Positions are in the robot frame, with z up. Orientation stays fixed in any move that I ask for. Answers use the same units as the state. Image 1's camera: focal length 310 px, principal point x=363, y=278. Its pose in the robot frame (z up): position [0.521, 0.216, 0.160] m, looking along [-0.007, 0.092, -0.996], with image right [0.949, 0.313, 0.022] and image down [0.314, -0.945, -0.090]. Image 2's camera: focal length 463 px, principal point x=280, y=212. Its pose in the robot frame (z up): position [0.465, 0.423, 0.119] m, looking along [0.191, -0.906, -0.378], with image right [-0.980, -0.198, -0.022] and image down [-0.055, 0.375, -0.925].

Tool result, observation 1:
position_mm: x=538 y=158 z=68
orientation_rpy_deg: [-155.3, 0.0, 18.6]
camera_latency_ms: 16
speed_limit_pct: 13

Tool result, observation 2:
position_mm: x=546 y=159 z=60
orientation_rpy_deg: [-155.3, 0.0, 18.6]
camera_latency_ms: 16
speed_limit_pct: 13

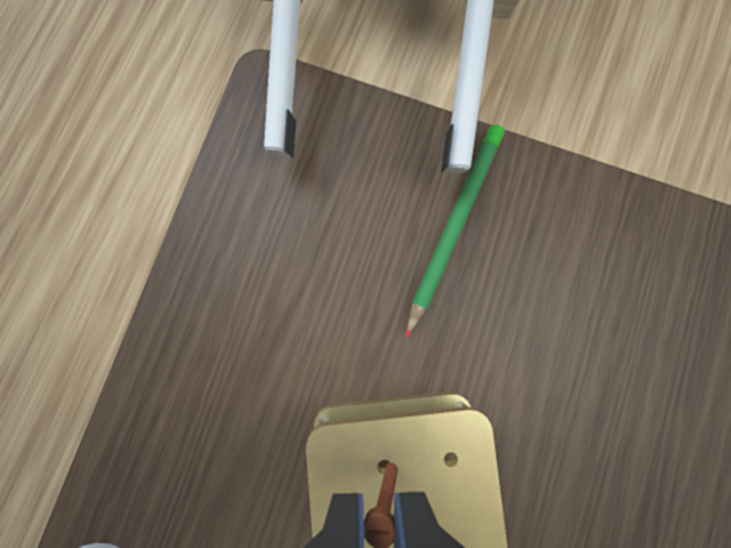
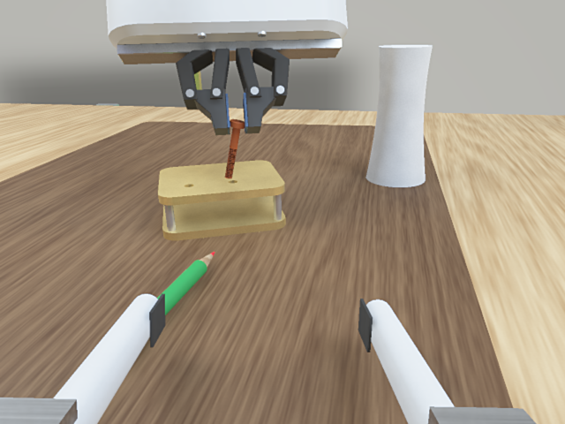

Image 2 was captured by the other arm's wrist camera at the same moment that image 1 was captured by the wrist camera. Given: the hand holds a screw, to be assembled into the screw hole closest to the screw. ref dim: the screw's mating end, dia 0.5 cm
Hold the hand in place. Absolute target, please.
x=546 y=159 z=60

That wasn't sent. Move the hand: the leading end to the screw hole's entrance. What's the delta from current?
x=-2 y=-2 z=-3

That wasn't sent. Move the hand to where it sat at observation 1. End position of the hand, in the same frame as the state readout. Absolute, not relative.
x=538 y=158 z=68
